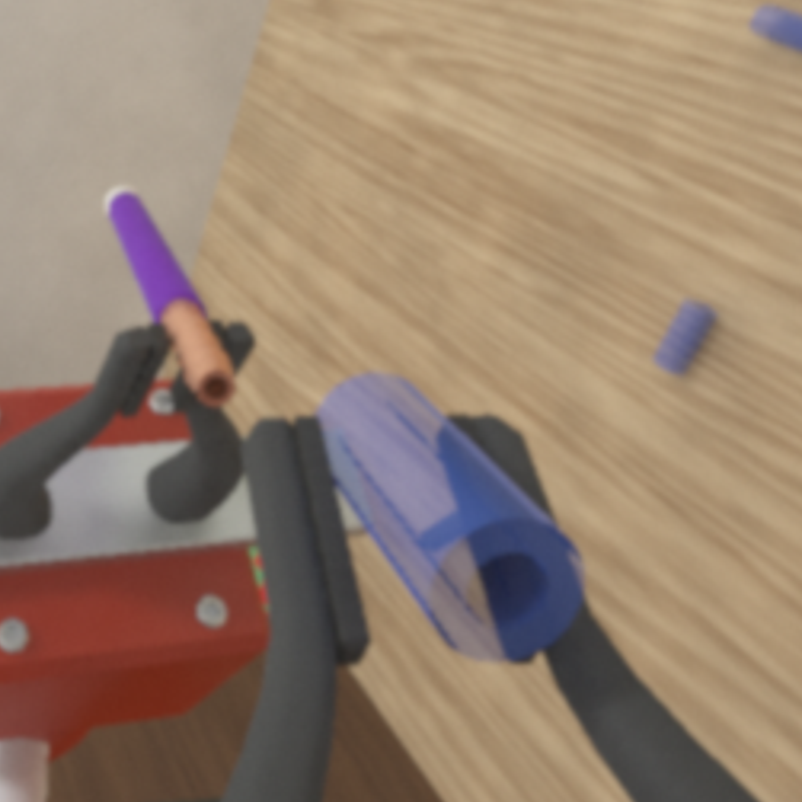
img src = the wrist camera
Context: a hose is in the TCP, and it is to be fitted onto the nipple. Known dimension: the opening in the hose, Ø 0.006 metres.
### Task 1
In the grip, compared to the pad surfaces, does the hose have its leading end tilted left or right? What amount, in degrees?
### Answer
4 deg left
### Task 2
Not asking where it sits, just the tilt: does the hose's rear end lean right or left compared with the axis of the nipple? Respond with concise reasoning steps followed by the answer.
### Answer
Leading end at (369, 427)
20 mm back along its center line: (472, 550)
If it were straight, that would be at (460, 539)
The difference has a component of 13.8 px right
At about 13.51 px/mm, that's 13.8 / 13.51 = 1.0 mm
Its rear end leans asin(1.0 / 20) = 3° that way, so its leading end points left
=> Right
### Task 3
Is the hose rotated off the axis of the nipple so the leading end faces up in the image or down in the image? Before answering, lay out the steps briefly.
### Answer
Leading end at (369, 427)
20 mm back along its center line: (472, 550)
If it were straight, that would be at (460, 539)
The difference has a component of 11.1 px down in the image
At about 12.7 px/mm, that's 11.1 / 12.7 = 0.9 mm
Its rear end leans asin(0.9 / 20) = 3° that way, so its leading end points up in the image
=> Up
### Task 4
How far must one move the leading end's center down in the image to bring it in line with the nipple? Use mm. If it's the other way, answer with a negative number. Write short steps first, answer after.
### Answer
Leading end at (369, 427), nipple at (216, 388)
Gap along the axis ≈ 20.7 mm
Pushed straight on, it lands at (307, 351)
Its miss has a component of 35.6 px up in the image
Scale that way ≈ 8.63 px/mm
Offset = 35.6 / 8.63 = 4.1 mm
=> +4.1
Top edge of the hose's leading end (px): (373, 371)
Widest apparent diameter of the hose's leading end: 122 px
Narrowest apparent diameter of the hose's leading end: 107 px
